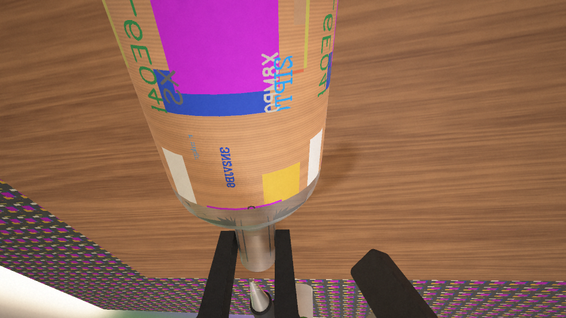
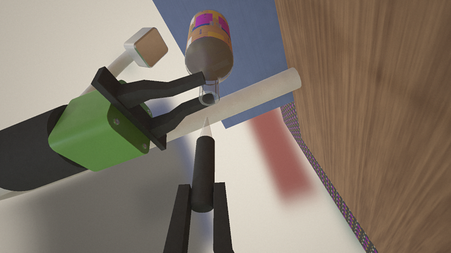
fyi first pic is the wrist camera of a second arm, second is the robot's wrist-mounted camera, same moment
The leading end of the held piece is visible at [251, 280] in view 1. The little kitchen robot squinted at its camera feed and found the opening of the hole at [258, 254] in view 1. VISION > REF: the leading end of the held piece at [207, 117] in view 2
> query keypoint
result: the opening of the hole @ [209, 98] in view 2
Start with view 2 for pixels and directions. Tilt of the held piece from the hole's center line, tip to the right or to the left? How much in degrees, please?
1 degree right
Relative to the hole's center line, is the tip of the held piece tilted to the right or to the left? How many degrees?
1 degree right
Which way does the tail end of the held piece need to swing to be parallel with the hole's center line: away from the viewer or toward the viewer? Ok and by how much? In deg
7 degrees away
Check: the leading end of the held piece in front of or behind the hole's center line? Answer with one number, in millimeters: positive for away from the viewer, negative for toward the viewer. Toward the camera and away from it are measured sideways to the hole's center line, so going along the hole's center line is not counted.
5.5
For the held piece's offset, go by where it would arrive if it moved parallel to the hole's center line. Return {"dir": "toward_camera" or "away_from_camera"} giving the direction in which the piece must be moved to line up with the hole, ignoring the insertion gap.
{"dir": "toward_camera"}
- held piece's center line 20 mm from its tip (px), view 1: [259, 298]
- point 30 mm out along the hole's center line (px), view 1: [262, 287]
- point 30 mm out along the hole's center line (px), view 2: [209, 127]
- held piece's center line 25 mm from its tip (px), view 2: [205, 142]
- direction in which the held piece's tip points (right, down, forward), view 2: [-0.03, -0.69, 0.73]
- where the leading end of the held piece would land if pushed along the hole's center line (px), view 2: [207, 103]
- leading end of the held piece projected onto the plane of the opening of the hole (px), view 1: [248, 262]
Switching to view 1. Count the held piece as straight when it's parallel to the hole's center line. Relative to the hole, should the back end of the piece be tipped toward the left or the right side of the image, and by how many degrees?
Toward the left side, 7 degrees
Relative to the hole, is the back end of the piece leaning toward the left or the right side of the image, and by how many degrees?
Toward the right side, 7 degrees
